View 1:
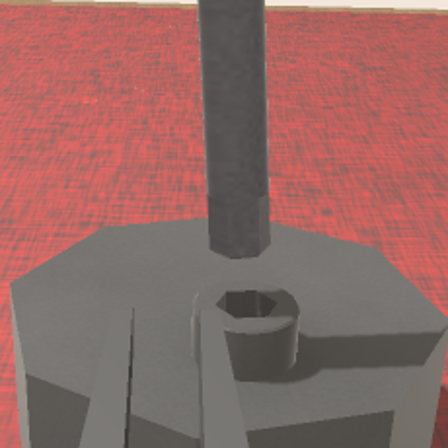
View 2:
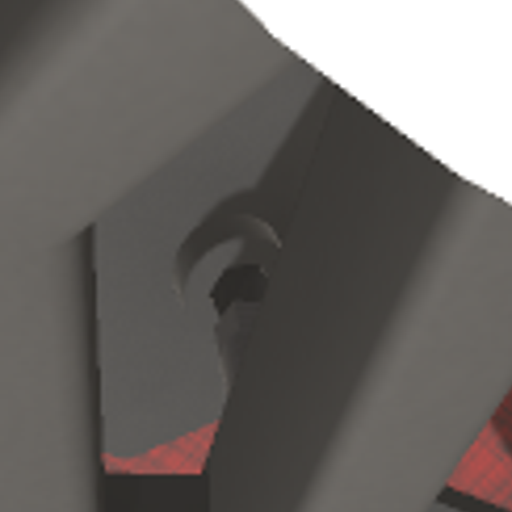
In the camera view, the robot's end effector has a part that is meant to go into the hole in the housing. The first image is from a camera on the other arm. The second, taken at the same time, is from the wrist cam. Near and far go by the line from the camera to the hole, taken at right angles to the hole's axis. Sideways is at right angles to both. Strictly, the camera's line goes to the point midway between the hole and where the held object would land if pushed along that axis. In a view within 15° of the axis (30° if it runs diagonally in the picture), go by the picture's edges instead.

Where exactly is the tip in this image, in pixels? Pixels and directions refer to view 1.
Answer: [240, 250]
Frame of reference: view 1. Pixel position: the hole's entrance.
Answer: [246, 303]
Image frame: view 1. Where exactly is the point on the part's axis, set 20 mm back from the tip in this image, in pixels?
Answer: [235, 129]
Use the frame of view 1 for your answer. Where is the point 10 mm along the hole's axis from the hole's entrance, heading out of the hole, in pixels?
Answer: [249, 249]
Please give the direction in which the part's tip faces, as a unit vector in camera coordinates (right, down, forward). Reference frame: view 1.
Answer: [0.06, 0.94, 0.33]
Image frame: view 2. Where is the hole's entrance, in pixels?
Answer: [241, 293]
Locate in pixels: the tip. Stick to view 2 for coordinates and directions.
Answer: [246, 326]
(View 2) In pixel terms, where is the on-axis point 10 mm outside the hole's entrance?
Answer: [255, 322]
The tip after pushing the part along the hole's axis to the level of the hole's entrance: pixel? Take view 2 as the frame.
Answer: [232, 299]
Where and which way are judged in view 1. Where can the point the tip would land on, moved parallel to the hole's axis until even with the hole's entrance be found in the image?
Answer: [237, 302]
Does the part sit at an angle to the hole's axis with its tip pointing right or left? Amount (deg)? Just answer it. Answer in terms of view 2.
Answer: 6° right
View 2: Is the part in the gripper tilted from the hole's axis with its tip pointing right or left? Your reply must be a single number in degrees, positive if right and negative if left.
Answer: 6
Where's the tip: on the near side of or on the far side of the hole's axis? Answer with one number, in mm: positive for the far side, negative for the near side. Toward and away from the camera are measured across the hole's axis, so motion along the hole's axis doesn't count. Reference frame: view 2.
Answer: 0.1
